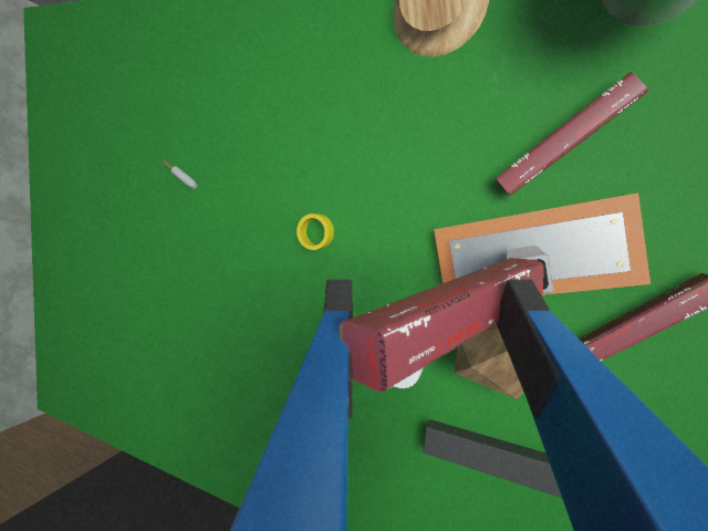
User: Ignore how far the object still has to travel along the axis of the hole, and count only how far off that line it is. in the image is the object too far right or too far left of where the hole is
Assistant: too far left

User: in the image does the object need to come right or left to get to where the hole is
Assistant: right

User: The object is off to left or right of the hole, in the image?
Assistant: Left

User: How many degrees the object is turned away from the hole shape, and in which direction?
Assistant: 9.8° clockwise

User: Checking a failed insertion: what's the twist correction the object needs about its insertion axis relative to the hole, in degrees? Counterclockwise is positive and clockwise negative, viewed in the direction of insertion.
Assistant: 9.8°

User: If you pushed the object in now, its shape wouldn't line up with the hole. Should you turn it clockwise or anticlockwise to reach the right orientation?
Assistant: Turn it anticlockwise.

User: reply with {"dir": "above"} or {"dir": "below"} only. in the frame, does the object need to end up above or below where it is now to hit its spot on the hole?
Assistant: {"dir": "below"}

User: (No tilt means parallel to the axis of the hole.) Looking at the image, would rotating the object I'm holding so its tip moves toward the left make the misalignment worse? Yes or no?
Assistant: No

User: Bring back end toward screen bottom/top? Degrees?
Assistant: Toward screen top, 5.7°
